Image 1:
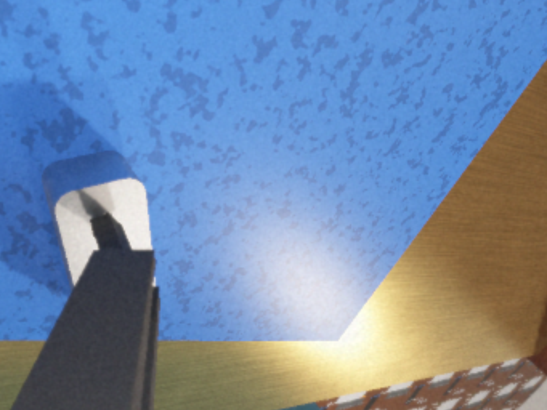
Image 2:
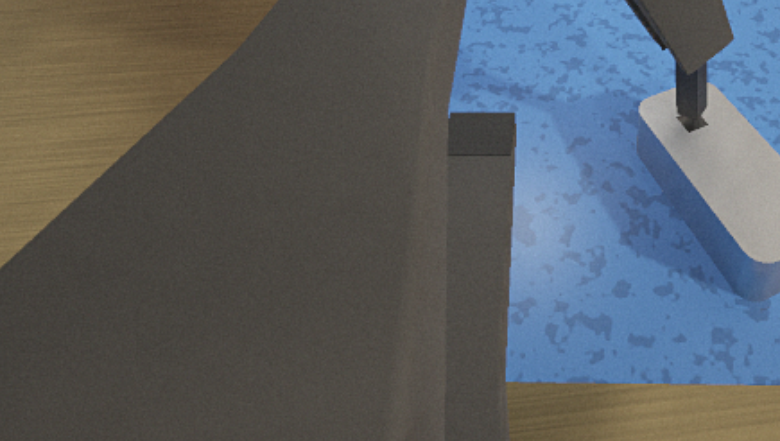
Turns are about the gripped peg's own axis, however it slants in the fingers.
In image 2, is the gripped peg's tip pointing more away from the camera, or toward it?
away
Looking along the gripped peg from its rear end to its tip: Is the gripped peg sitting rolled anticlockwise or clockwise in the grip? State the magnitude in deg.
anticlockwise, 31°
